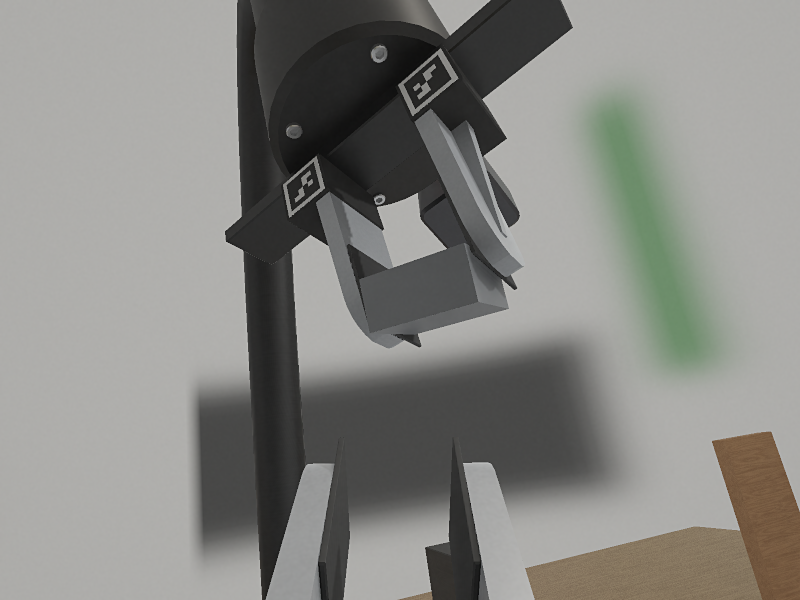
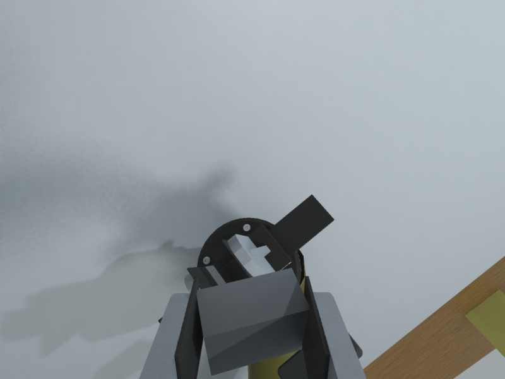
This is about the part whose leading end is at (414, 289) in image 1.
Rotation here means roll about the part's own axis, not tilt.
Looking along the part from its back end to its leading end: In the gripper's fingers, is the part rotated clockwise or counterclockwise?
Counterclockwise

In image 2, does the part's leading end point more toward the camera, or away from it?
Away
